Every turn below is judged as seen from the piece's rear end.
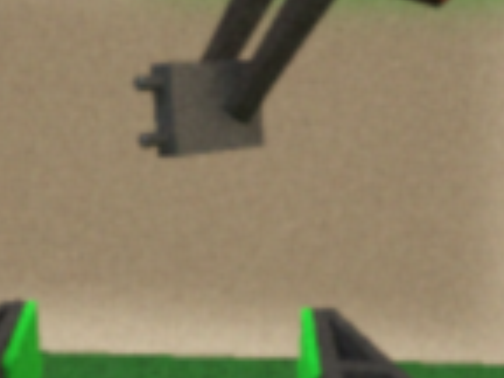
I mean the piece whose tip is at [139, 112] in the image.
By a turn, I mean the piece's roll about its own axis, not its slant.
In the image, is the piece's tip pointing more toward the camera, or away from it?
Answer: toward

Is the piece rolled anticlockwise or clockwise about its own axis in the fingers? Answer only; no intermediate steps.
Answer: clockwise
